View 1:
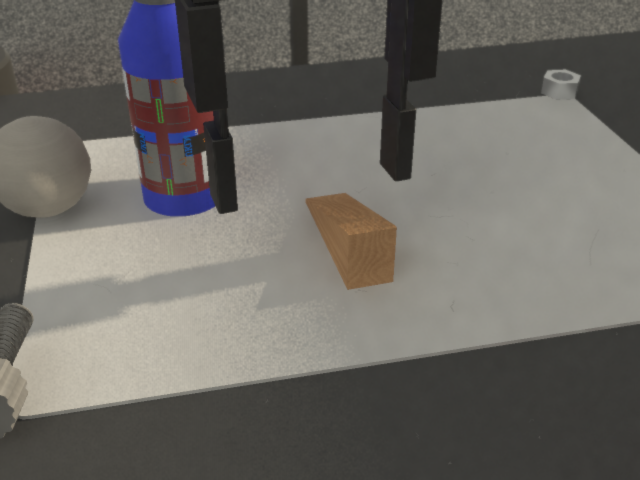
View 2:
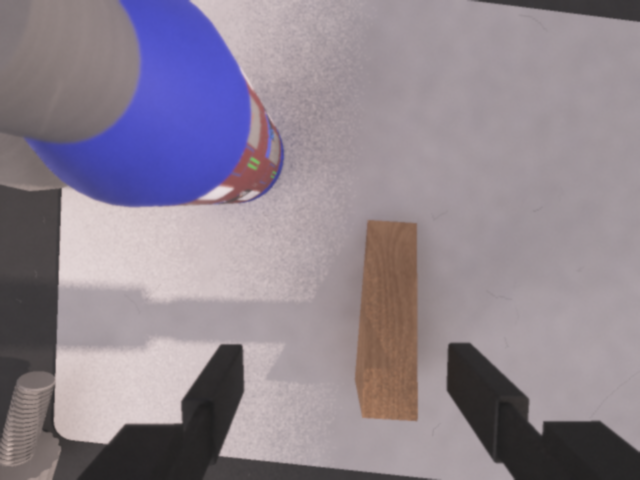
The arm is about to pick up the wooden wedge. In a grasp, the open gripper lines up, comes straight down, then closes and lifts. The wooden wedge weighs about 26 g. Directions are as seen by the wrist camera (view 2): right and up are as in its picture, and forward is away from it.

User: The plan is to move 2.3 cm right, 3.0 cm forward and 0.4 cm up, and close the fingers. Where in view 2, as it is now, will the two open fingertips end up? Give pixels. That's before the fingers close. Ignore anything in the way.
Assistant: (304, 337) and (471, 336)

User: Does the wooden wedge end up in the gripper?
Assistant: Yes

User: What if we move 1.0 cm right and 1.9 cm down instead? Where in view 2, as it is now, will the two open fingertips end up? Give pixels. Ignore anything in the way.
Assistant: (269, 415) and (472, 414)

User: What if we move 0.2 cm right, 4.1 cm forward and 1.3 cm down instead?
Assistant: (265, 364) and (422, 363)

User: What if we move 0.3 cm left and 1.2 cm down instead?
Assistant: (237, 398) and (440, 396)

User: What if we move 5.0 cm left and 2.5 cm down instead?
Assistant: (121, 430) and (324, 429)

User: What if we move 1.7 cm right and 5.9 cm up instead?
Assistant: (286, 225) and (489, 223)

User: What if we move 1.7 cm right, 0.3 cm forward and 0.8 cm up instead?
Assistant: (285, 345) and (483, 344)

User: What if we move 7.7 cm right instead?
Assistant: (432, 368) and (634, 367)
